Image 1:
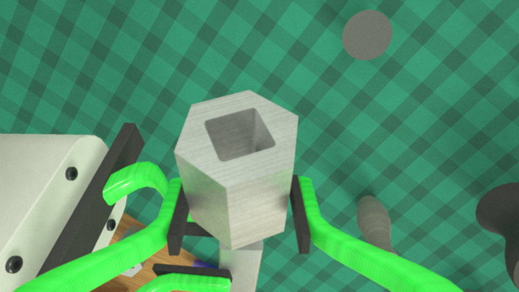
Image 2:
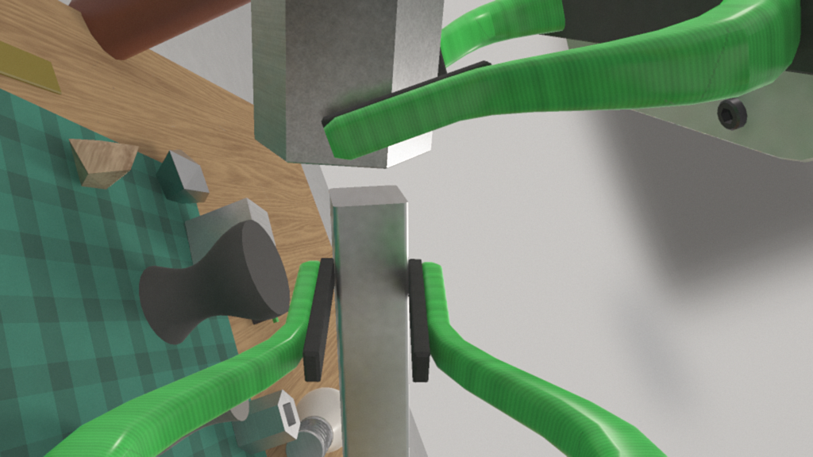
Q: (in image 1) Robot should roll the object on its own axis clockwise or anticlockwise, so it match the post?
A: clockwise
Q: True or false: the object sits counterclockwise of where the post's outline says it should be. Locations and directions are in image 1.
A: True.
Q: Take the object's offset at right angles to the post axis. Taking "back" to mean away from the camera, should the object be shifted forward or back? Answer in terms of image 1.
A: forward
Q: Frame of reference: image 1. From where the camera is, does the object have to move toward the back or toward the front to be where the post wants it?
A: front
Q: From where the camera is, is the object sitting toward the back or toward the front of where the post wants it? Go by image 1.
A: back
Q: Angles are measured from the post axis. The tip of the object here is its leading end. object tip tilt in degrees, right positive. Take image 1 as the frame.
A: 4
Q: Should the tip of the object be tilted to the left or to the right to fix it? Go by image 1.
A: The tip should be tilted to the left.
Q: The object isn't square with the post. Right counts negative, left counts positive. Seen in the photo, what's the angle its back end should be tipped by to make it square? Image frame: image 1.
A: -4°
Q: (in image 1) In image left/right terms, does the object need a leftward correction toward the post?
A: No
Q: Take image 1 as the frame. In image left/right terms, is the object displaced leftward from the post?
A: Yes
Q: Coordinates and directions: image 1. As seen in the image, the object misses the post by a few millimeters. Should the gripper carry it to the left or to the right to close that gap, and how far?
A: To the right, 0.8 mm
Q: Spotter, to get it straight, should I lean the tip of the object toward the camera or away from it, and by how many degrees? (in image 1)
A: Toward the camera, 4°
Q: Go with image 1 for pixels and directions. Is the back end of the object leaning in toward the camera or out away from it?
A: toward
